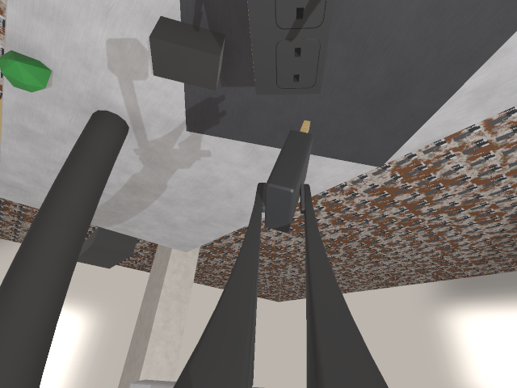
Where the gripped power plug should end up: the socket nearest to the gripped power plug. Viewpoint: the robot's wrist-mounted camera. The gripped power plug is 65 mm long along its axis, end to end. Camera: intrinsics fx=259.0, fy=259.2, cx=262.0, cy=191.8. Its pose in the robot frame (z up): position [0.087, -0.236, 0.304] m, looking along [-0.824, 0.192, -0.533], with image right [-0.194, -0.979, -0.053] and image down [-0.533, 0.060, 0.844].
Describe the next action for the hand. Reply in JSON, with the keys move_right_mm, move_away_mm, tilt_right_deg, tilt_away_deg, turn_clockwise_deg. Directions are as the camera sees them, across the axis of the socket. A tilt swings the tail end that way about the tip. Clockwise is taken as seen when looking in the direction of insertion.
{"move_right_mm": -3.6, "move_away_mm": -7.3, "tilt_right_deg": 14, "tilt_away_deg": 11, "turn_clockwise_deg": -2}

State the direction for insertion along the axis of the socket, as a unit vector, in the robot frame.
[0.00, 0.00, -1.00]

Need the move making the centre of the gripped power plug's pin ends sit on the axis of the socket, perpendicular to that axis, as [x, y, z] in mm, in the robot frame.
[7.4, 3.3, 0.0]

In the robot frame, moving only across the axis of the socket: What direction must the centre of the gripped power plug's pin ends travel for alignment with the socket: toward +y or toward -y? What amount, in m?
+y, 0.0033 m

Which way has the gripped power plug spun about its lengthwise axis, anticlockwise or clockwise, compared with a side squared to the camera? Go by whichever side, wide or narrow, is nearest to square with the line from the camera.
Anticlockwise

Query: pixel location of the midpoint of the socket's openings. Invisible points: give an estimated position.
(296, 66)

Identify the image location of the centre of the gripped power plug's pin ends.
(304, 138)

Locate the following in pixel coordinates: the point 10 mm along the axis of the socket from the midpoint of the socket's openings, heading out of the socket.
(297, 73)

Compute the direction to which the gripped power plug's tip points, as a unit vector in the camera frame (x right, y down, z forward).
[0.32, -0.72, 0.62]

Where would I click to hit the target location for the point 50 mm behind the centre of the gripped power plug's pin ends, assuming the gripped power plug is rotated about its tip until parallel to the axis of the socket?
(307, 202)

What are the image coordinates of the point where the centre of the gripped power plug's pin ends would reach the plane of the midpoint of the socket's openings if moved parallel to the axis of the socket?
(301, 73)
